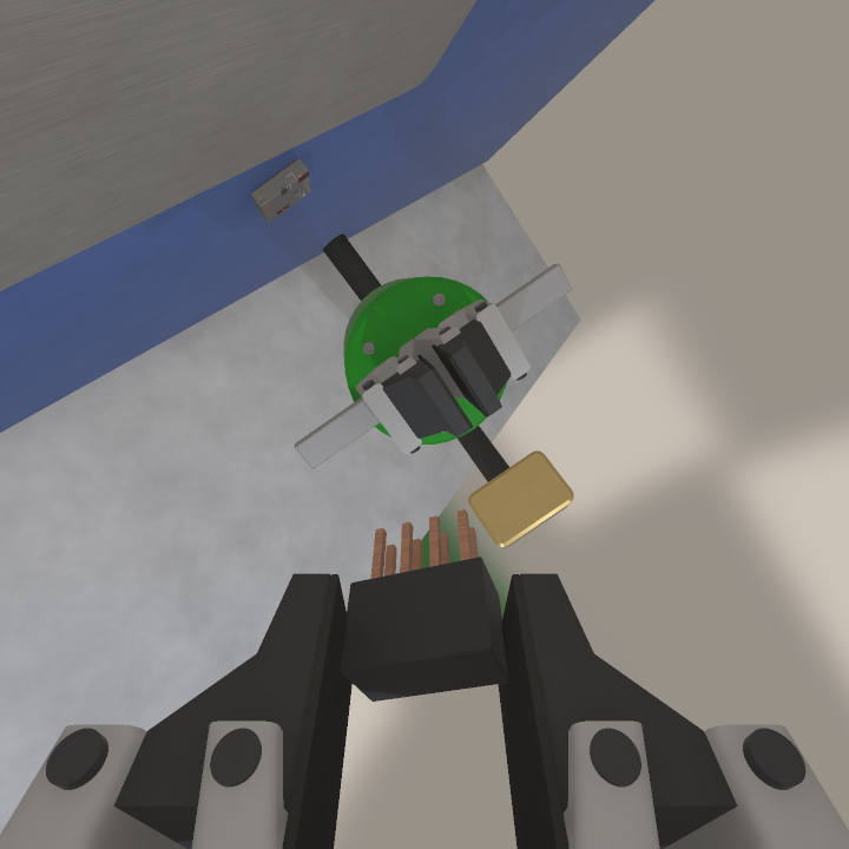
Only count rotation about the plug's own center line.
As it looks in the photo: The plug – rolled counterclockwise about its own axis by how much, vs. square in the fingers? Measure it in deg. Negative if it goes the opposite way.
19
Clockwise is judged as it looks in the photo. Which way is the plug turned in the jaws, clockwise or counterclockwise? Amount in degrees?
counterclockwise, 19 degrees
